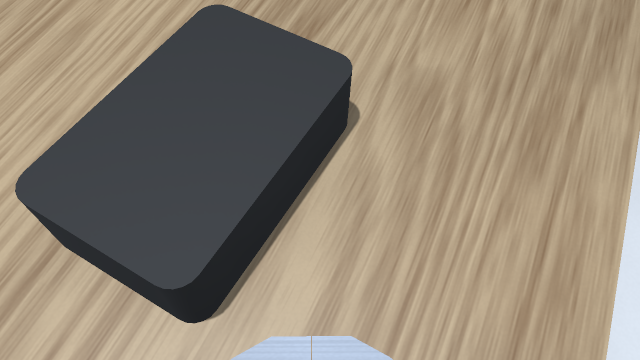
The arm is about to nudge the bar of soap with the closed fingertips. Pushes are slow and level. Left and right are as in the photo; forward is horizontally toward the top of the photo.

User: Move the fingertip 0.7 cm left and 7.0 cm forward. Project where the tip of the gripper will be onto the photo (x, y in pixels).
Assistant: (289, 93)

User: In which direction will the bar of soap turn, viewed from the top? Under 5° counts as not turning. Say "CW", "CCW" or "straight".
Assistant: CCW

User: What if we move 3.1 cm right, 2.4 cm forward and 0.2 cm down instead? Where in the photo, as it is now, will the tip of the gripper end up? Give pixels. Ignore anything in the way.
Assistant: (450, 252)

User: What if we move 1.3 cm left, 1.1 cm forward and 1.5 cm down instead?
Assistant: (256, 324)

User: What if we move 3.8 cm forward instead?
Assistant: (312, 193)
